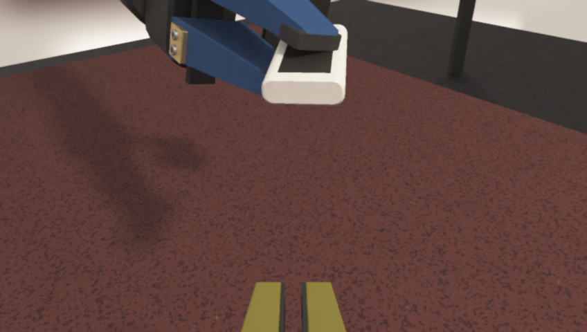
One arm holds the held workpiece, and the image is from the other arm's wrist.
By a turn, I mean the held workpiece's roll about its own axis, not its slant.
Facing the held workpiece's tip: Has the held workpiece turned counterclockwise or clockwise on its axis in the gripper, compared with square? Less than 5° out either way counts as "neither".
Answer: counterclockwise

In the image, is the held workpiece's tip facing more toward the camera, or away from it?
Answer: toward

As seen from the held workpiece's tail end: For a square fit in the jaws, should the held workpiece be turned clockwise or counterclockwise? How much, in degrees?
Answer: counterclockwise, 14°
